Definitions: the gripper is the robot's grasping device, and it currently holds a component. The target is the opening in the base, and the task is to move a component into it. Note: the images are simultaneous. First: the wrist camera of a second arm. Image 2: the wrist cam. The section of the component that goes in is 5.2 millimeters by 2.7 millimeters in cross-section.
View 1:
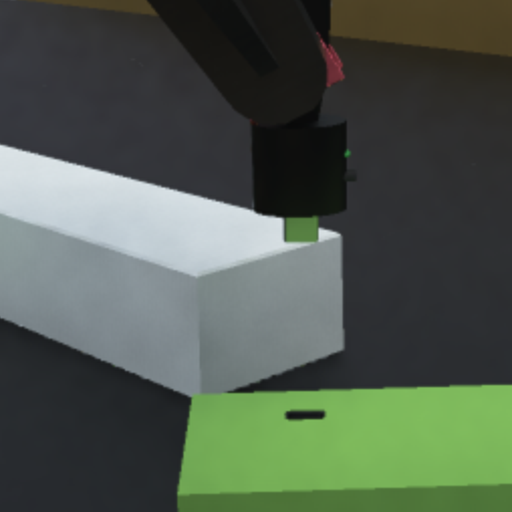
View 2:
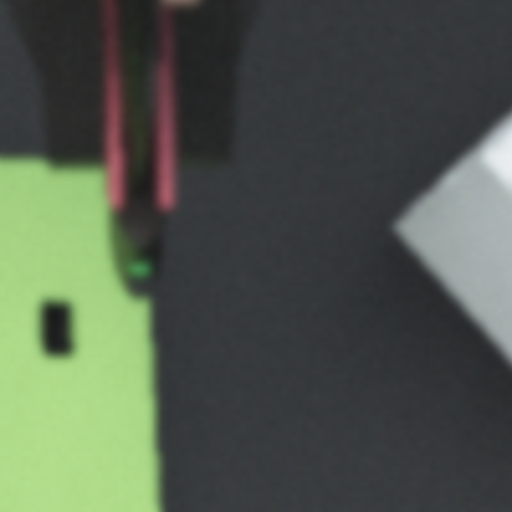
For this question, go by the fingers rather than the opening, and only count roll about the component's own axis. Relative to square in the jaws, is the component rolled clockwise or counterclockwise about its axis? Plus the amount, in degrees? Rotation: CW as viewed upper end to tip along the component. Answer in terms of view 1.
0°

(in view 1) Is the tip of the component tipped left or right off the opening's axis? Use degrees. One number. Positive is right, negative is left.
0

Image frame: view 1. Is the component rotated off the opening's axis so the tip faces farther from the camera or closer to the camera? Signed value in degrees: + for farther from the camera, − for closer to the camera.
16

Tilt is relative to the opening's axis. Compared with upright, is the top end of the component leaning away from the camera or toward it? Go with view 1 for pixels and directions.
toward
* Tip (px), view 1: (301, 238)
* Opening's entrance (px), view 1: (305, 414)
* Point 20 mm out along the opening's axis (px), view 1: (302, 285)
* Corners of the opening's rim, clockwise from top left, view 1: (286, 411), (323, 410), (324, 418), (286, 419)
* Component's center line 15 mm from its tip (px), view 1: (299, 148)
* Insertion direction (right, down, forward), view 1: [0.02, 0.99, 0.13]
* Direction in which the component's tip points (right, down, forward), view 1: [0.01, 0.92, 0.40]
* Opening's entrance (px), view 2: (57, 328)
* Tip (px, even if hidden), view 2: (135, 241)
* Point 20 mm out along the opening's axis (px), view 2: (112, 266)
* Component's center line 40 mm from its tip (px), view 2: (138, 49)
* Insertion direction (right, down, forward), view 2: [-0.27, 0.16, 0.95]
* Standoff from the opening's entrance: 27.2 mm
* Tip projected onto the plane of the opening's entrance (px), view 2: (57, 328)
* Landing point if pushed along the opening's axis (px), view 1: (305, 414)

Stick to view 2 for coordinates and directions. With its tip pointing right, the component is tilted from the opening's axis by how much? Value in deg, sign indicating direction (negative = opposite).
16
